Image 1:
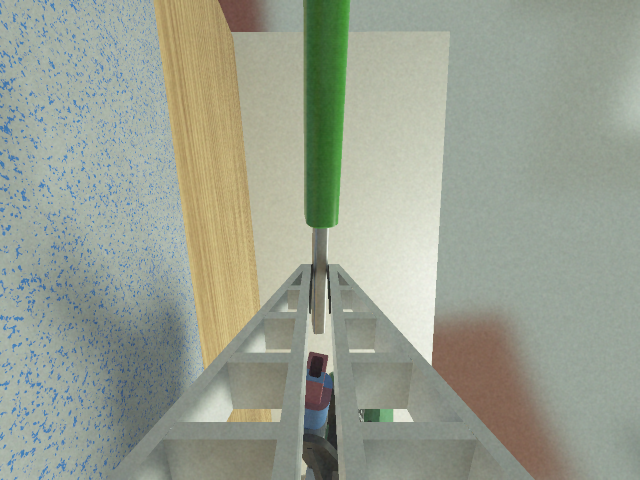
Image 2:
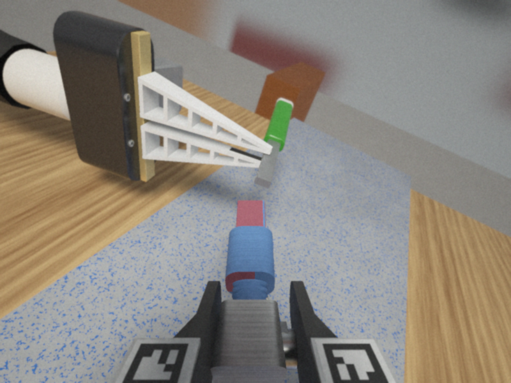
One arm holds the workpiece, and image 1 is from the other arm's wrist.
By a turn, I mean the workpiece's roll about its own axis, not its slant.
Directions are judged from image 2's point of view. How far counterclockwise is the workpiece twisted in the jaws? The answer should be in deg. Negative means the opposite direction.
0
